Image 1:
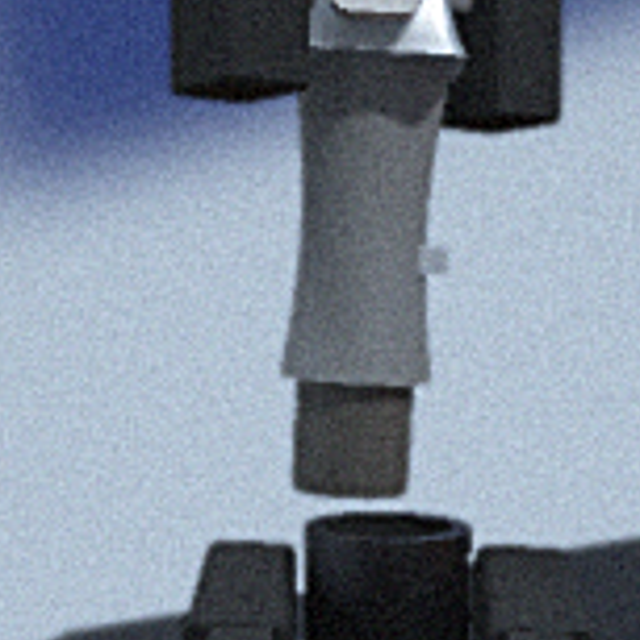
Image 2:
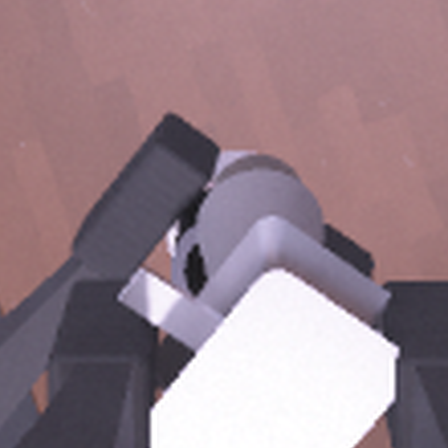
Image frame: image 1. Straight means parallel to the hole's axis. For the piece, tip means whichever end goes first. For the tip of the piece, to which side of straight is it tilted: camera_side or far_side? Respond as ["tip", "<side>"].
["tip", "camera_side"]
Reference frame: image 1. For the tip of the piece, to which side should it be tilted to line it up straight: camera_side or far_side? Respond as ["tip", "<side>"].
["tip", "far_side"]
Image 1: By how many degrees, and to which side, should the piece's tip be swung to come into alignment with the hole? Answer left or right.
2.1 degrees, right
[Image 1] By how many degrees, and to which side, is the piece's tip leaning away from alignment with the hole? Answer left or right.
2.1 degrees, left
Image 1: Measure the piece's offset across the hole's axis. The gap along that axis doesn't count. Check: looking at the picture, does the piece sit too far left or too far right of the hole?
Too far left
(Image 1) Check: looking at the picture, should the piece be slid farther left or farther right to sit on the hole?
Farther right
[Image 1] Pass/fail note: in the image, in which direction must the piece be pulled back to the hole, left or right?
Right
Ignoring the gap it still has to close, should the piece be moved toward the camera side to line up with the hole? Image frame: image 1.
Yes
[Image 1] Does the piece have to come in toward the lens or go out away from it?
in
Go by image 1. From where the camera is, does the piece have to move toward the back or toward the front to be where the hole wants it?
front
